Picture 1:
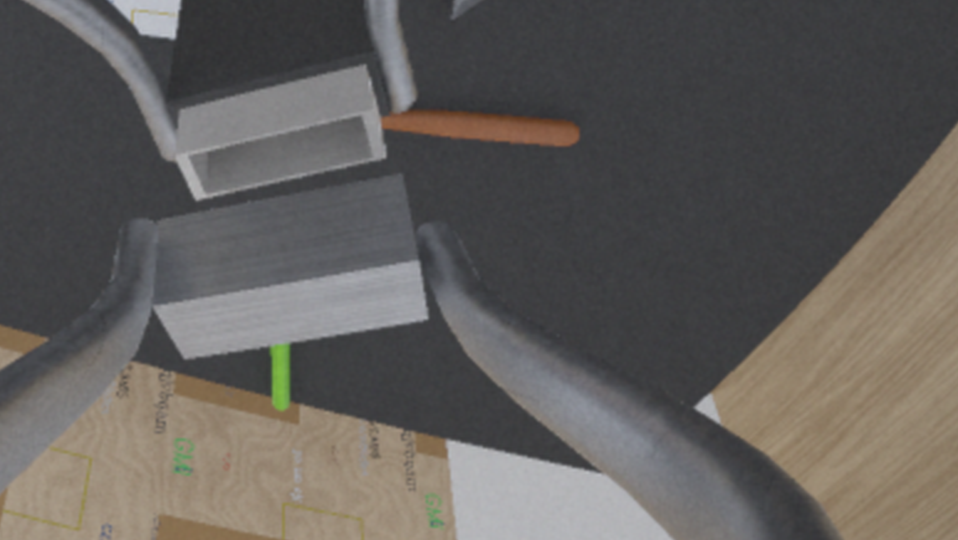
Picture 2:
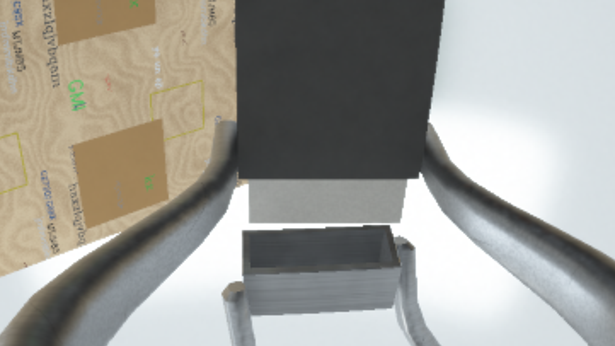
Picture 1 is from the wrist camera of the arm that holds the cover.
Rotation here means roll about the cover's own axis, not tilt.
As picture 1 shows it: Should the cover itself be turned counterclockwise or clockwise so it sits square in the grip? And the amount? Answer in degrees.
Clockwise, 17°

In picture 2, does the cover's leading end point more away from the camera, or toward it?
Toward

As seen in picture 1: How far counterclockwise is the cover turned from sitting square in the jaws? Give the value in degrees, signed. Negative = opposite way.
17

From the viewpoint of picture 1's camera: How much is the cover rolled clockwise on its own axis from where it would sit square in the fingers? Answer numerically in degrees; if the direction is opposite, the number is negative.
-17

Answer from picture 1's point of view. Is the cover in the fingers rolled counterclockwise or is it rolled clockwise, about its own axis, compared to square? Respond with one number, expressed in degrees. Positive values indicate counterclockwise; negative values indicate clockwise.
17
